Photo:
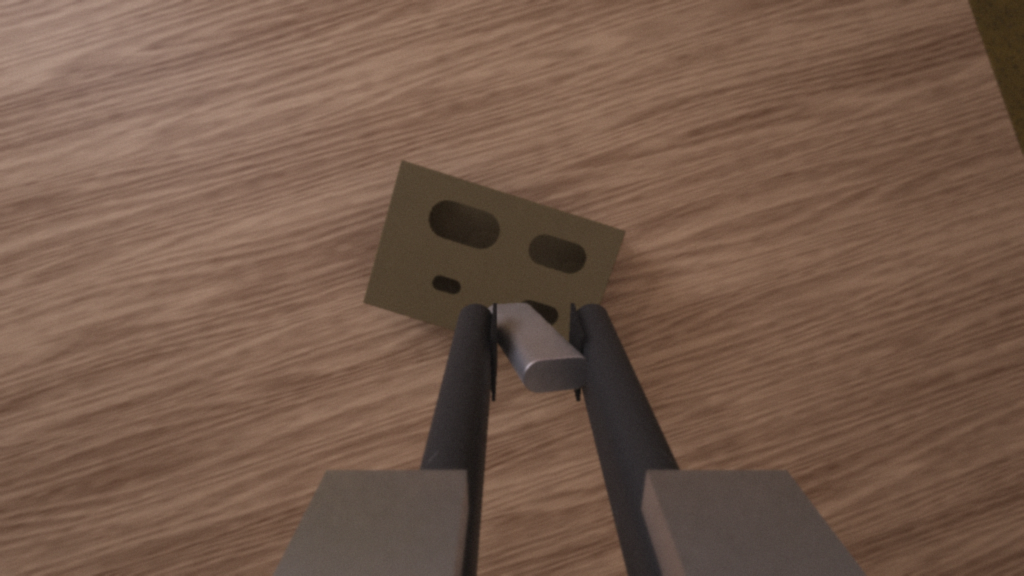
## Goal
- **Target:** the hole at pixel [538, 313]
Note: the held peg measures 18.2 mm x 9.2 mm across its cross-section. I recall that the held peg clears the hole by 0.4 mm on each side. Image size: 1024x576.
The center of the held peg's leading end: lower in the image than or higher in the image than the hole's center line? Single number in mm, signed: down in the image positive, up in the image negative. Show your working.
Leading end at [509, 315], hole at [538, 313]
Gap along the axis ≈ 44.9 mm
Pushed straight in, it lands at [511, 295]
Its miss has a component of 17.9 px up in the image
Scale that way ≈ 2.18 px/mm
Offset = 17.9 / 2.18 = 8.2 mm
So: -8.2
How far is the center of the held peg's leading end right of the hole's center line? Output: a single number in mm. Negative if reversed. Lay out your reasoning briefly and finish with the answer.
Leading end at [509, 315], hole at [538, 313]
Gap along the axis ≈ 44.9 mm
Pushed straight in, it lands at [511, 295]
Its miss has a component of 27.0 px left
Scale that way ≈ 2.22 px/mm
Offset = 27.0 / 2.22 = 12.2 mm
So: -12.2
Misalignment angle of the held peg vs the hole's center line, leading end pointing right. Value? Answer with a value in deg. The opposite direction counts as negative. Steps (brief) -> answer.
Leading end at [509, 315]
50 mm back along its center line: [556, 373]
If it were straight, that would be at [504, 356]
The difference has a component of 52.3 px right
At about 4.01 px/mm, that's 52.3 / 4.01 = 13.0 mm
Its back end leans asin(13.0 / 50) = 15° that way, so its leading end points left
So: -15
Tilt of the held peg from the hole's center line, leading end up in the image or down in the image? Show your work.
Leading end at [509, 315]
50 mm back along its center line: [556, 373]
If it were straight, that would be at [504, 356]
The difference has a component of 18.4 px down in the image
At about 3.87 px/mm, that's 18.4 / 3.87 = 4.8 mm
Its back end leans asin(4.8 / 50) = 6° that way, so its leading end points up in the image
So: Up
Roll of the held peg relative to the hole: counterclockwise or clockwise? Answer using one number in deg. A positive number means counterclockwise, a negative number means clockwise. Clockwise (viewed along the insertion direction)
17
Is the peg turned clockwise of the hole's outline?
No.
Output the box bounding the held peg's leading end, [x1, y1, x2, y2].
[484, 302, 533, 329]
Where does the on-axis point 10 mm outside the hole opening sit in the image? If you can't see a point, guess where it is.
[539, 318]
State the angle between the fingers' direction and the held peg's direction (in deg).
16°
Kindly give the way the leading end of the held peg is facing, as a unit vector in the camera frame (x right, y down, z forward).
[-0.24, -0.23, 0.94]
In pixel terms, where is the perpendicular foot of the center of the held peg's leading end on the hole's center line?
[543, 338]
